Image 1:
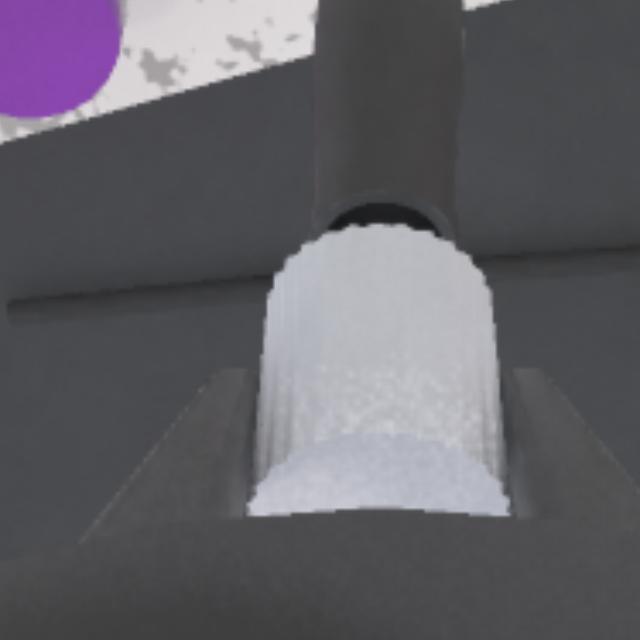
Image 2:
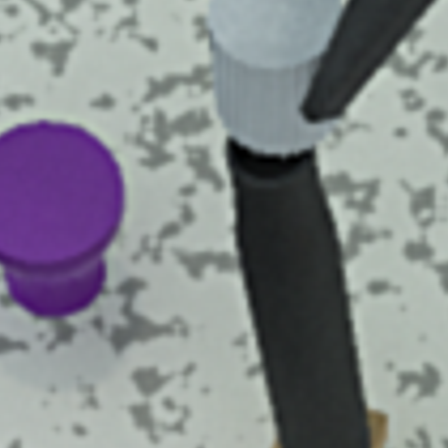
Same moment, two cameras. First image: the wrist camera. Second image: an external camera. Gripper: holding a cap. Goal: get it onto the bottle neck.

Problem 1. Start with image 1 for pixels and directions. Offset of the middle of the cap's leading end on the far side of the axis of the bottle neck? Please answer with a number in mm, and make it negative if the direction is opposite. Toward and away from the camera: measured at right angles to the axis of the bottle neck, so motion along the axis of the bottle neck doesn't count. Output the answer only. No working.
-3.7

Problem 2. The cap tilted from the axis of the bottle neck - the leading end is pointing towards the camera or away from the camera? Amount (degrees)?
Away, 4 deg

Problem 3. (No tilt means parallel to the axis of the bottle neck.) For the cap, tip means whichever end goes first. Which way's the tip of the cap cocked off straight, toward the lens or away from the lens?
Away

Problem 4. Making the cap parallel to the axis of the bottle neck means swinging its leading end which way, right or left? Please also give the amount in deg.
Right, 1 deg
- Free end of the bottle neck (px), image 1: (383, 248)
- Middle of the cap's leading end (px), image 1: (379, 311)
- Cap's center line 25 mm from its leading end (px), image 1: (379, 497)
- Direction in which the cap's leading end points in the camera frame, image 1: [0.00, -0.66, 0.75]
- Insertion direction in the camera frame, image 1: [0.02, -0.71, 0.71]
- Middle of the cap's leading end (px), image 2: (280, 98)
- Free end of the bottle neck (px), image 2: (269, 147)
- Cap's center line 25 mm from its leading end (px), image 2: (275, 21)
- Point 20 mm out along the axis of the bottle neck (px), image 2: (258, 89)
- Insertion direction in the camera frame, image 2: [0.15, 0.57, 0.81]
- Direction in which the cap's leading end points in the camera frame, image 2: [0.09, 0.58, 0.81]
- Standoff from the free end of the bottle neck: 13.6 mm
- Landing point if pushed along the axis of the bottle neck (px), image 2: (287, 138)
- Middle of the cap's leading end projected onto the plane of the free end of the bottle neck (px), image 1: (382, 224)
